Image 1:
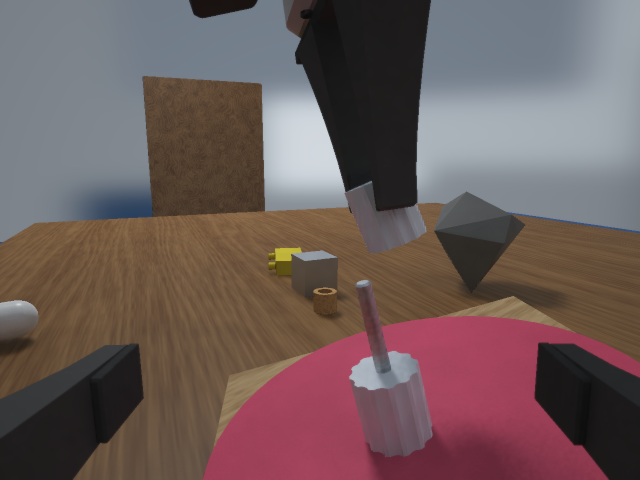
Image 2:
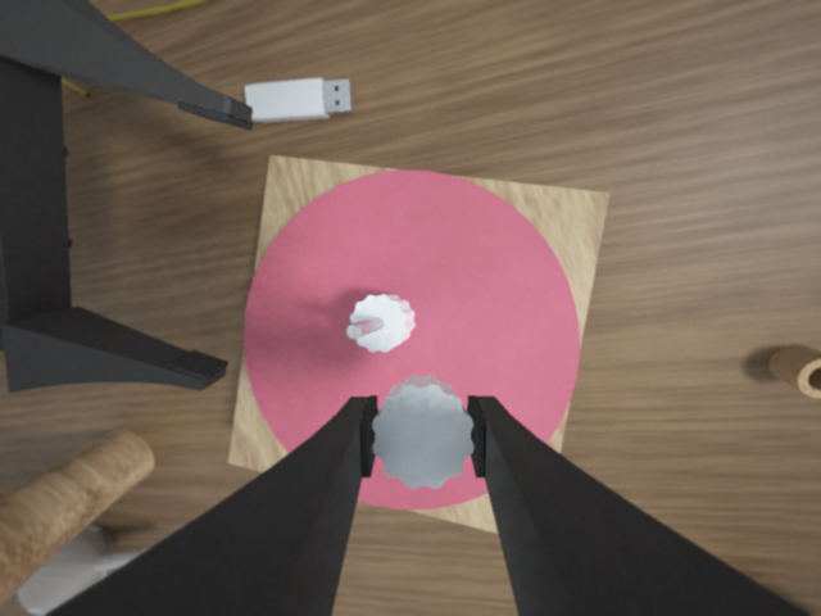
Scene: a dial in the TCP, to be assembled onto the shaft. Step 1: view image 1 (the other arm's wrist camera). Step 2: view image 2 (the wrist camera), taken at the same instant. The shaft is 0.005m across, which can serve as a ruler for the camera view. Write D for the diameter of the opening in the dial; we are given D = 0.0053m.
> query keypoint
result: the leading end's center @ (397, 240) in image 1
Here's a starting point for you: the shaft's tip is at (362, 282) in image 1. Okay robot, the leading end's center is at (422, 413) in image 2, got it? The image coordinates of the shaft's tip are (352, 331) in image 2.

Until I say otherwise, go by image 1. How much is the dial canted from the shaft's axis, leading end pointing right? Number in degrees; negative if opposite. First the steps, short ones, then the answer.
Leading end at (397, 240)
10 mm back along its center line: (387, 215)
If it were straight, that would be at (391, 214)
The difference has a component of 4.5 px left
At about 2.82 px/mm, that's 4.5 / 2.82 = 1.6 mm
Its back end leans asin(1.6 / 10) = 9° that way, so its leading end points right
So: 9

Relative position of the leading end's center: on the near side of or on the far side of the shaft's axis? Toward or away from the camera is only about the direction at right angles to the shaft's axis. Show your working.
Image 1: leading end at (397, 240), shaft at (362, 282)
Image 2: leading end at (422, 413), shaft at (352, 331)
Let g be the gap along the axis, d the offset away from image 1's camera, and s the offset to the right in image 1
s ≈ 14.2 mm
In image 1 it looks 11.7 mm out along the axis: 0.95 g + 0.32 d - 0.02 s = 11.7
In image 2 it looks -12.0 mm out along the axis: 0.33 g - 0.76 d + 0.56 s = -12.0
Solving: g = 3.3 mm, d = 27.7 mm
So: far side

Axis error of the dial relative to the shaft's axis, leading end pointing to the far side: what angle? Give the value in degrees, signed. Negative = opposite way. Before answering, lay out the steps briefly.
Leading end at (397, 240)
10 mm back along its center line: (387, 215)
If it were straight, that would be at (391, 214)
The difference has a component of 0.4 px to the far side
At about 0.53 px/mm, that's 0.4 / 0.53 = 0.8 mm
Its back end leans asin(0.8 / 10) = 5° that way, so its leading end points to the near side
So: -5
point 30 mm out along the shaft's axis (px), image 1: (339, 186)
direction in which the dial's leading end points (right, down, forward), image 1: [0.39, 0.92, 0.10]
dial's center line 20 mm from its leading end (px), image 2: (422, 432)
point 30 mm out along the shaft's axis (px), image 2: (308, 344)
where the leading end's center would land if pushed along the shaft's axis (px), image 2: (423, 410)
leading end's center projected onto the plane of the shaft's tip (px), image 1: (399, 249)
